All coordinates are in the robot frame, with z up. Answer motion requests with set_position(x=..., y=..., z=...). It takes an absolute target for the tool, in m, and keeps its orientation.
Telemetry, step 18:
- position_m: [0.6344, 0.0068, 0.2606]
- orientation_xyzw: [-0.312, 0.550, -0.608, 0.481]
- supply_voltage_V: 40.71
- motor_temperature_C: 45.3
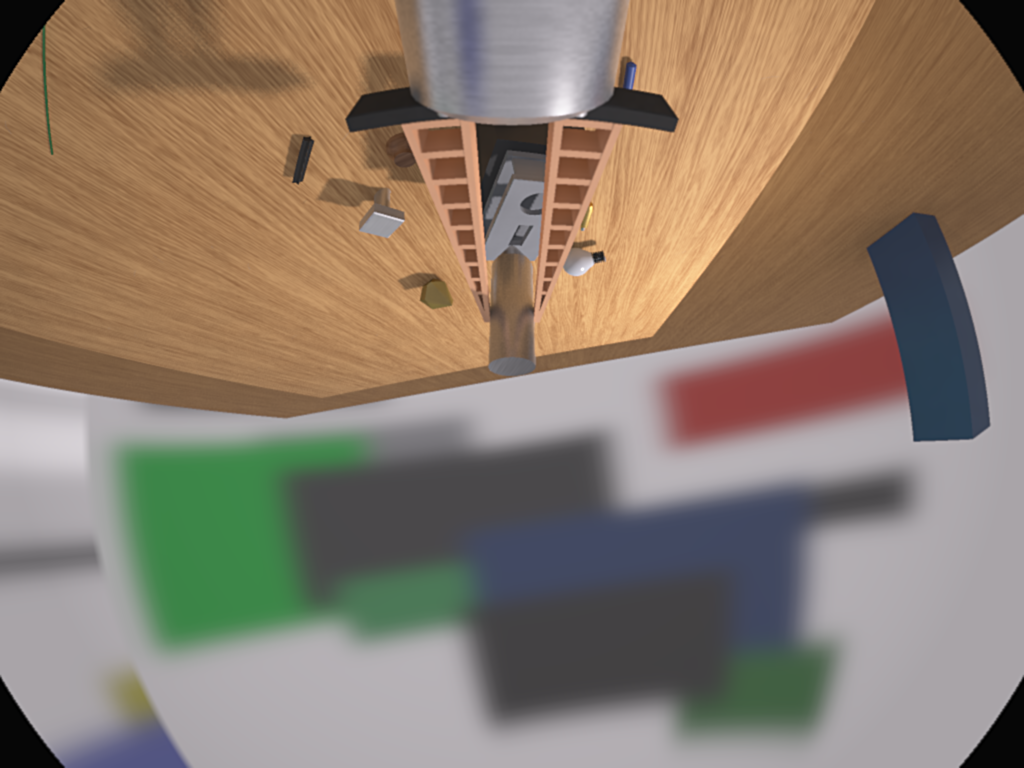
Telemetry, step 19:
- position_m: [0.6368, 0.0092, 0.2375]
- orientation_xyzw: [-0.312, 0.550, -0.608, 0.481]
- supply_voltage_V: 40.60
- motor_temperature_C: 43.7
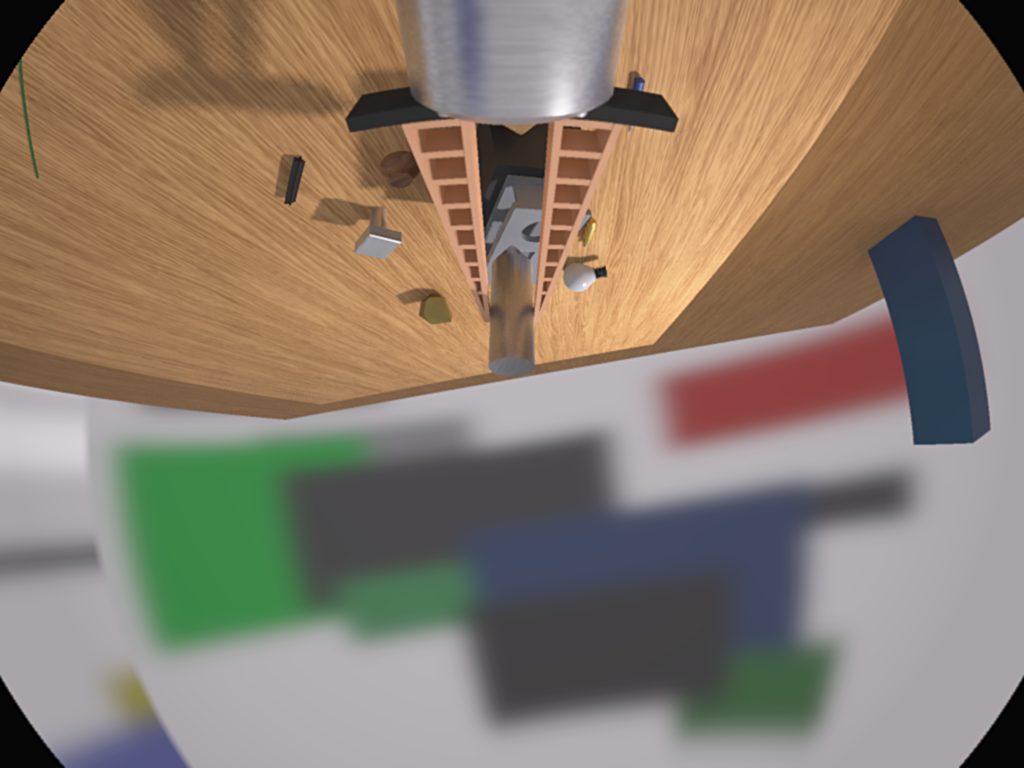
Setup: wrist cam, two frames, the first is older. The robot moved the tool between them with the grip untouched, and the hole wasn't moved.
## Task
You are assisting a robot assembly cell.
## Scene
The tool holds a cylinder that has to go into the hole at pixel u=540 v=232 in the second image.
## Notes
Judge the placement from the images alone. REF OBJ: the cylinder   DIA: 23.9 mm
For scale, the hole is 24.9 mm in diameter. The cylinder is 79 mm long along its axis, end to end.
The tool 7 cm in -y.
set_position(x=0.6368, y=-0.0608, z=0.2375)
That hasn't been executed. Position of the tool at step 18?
[0.6344, 0.0068, 0.2606]
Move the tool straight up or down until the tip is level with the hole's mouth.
set_position(x=0.6368, y=0.0092, z=0.2280)
